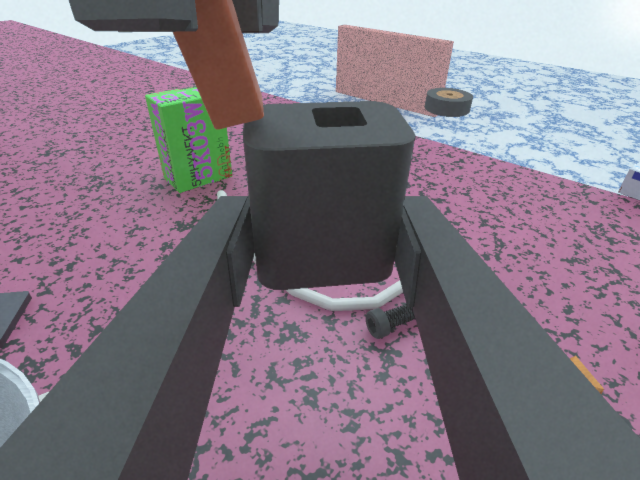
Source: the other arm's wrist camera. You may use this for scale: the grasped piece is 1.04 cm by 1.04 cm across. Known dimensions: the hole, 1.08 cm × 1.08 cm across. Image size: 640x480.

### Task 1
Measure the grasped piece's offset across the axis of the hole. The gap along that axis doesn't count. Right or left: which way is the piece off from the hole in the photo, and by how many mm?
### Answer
Left, 21.1 mm
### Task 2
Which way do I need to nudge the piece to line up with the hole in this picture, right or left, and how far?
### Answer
Right, 21.1 mm
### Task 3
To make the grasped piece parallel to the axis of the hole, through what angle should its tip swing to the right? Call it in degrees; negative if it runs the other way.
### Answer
-12
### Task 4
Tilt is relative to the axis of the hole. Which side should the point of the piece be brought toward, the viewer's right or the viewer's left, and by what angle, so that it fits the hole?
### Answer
The viewer's left, 12°
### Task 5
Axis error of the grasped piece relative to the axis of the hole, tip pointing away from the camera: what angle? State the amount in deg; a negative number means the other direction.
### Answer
+10
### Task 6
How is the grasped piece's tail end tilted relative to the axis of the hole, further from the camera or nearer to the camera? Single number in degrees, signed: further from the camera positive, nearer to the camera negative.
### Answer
-10
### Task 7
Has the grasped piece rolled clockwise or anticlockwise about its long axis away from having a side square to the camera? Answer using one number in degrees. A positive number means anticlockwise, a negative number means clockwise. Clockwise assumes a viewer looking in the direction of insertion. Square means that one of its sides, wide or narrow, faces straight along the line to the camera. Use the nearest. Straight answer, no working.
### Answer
-10
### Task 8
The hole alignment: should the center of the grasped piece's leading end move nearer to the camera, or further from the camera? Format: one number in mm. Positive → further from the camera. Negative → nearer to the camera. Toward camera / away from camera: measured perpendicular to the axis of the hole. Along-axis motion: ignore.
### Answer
+1.4
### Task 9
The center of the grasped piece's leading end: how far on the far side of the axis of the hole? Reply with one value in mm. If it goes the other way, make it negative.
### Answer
-1.4
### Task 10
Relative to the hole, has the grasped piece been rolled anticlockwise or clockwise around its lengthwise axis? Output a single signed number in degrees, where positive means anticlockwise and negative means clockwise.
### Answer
0
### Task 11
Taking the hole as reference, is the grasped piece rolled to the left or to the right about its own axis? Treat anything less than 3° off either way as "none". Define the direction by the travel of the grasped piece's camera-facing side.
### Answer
none
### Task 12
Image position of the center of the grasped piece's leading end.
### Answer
(238, 110)
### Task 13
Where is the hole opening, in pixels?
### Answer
(338, 116)
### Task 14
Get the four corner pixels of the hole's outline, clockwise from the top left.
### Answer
(310, 108), (358, 106), (368, 125), (316, 127)
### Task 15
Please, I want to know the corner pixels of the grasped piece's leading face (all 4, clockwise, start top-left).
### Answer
(215, 104), (261, 92), (264, 118), (213, 130)
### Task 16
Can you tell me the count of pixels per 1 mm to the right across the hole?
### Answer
4.6
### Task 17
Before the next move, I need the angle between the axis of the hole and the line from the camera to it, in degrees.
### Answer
68
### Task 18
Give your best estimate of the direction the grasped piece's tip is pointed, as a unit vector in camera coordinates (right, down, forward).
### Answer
[0.18, 0.64, 0.74]
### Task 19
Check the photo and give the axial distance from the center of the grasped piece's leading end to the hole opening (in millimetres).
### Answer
2.0
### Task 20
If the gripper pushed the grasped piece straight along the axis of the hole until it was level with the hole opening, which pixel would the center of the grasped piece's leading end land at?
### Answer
(239, 120)
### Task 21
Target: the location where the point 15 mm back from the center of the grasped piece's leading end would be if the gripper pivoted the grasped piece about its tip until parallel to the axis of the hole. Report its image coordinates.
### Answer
(230, 31)
